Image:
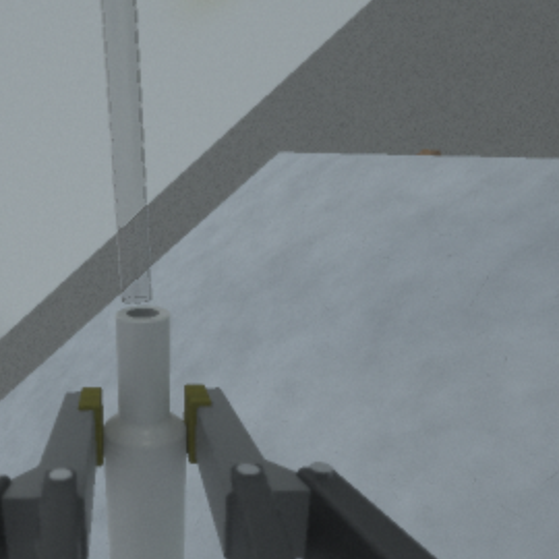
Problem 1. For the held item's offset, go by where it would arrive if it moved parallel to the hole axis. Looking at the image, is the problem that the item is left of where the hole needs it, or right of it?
It's left of it.
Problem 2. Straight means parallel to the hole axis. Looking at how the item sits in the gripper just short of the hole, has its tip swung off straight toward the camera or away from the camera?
Its tip has swung 3.1° toward the camera.
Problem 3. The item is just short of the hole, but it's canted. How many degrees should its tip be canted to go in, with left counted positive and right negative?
+2.3°
